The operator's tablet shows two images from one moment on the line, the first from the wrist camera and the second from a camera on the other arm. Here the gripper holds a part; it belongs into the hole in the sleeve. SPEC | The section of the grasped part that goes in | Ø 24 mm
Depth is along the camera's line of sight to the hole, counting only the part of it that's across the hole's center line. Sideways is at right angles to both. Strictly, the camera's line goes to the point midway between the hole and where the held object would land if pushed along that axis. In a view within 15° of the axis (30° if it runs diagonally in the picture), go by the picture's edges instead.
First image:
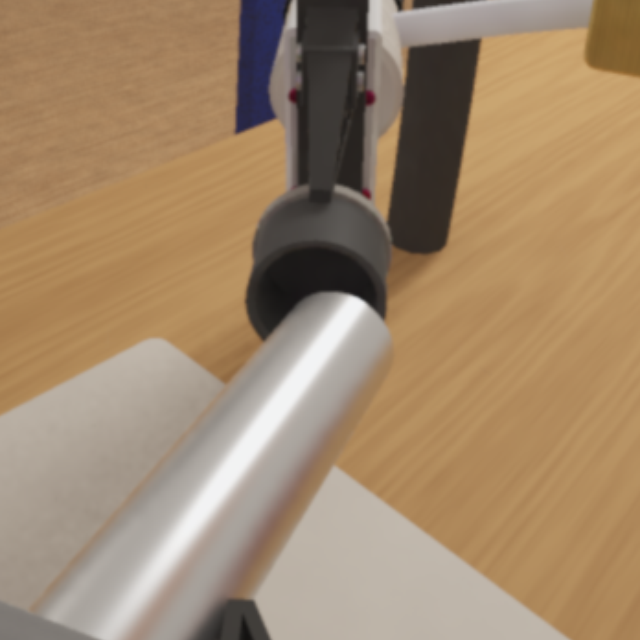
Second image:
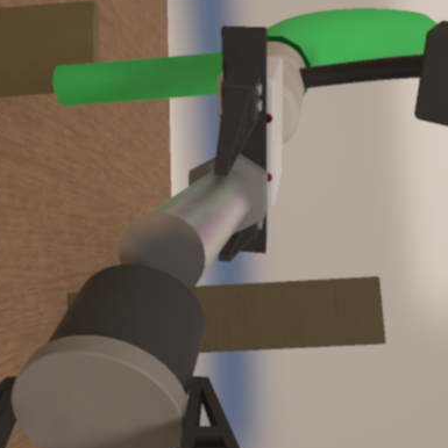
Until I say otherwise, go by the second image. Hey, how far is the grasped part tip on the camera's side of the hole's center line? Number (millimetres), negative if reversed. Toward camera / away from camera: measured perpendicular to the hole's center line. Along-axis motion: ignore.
5.8

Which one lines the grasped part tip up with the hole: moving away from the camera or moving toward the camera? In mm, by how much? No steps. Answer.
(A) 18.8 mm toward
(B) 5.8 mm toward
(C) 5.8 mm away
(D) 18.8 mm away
C

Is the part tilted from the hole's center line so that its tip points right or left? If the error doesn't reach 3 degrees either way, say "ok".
Left

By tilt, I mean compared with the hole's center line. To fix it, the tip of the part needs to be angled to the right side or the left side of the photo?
It needs to be angled to the right side.

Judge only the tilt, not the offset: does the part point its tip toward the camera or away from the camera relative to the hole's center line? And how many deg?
Toward, 17 degrees

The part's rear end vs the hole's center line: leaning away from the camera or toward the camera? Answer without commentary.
Away
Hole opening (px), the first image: (315, 304)
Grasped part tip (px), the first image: (339, 343)
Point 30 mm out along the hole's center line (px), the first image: (307, 382)
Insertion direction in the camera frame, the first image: [0.04, -0.43, 0.90]
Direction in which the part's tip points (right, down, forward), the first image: [0.37, -0.37, 0.85]
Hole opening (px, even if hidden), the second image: (140, 317)
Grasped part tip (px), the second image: (161, 256)
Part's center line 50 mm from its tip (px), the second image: (204, 216)
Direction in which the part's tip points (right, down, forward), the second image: [-0.12, 0.09, -0.99]
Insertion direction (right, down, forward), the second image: [-0.11, 0.42, -0.90]
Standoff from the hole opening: 17.3 mm
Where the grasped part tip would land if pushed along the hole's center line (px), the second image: (142, 299)
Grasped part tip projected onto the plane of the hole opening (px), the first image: (341, 301)

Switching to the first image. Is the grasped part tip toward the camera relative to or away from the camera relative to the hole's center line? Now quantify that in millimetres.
Toward, 1.3 mm

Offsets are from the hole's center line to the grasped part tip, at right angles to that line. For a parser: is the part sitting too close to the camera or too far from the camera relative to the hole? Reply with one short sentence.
It is too close to the camera.
